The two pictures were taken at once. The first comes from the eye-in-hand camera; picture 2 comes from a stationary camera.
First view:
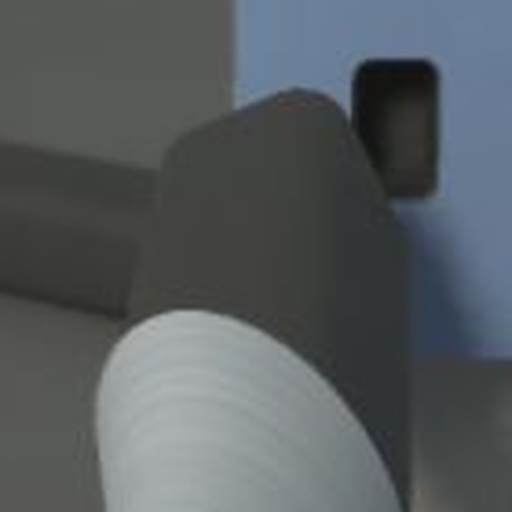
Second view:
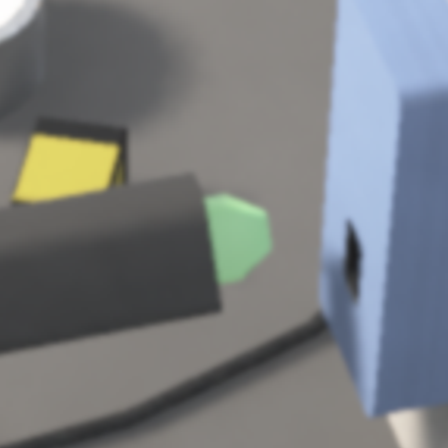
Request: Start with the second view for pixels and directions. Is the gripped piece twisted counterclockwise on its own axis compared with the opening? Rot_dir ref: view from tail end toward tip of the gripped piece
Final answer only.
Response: Yes
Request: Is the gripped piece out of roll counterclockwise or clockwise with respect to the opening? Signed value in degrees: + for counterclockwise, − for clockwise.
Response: 25
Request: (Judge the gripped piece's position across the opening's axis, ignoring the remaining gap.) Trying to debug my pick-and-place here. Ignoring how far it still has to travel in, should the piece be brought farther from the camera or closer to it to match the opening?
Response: Closer
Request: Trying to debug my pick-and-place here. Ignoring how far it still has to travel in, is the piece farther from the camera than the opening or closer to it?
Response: Farther
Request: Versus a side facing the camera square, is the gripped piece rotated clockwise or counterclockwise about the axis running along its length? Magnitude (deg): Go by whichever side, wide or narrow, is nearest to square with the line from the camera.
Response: Clockwise, 20°
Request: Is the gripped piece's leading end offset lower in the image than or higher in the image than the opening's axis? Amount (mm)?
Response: Higher, 6.6 mm
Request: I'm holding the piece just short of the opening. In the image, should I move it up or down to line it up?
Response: down
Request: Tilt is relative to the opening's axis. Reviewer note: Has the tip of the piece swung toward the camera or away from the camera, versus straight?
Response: The tip has swung 7° toward the camera.
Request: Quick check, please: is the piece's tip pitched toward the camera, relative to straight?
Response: Yes
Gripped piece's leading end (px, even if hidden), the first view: (291, 169)
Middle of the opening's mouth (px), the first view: (395, 131)
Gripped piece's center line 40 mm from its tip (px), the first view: (266, 408)
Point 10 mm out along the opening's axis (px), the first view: (405, 167)
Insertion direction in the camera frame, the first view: [-0.07, -0.39, 0.92]
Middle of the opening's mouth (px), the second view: (352, 262)
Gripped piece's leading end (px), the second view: (267, 230)
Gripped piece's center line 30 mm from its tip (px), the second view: (62, 269)
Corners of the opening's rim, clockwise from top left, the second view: (347, 215), (362, 248), (357, 308), (343, 275)
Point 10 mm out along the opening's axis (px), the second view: (285, 274)
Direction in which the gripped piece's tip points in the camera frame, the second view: [0.98, -0.18, 0.10]
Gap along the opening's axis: 9.9 mm
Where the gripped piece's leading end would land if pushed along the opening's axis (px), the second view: (333, 218)
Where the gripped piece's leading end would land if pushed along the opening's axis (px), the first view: (287, 133)
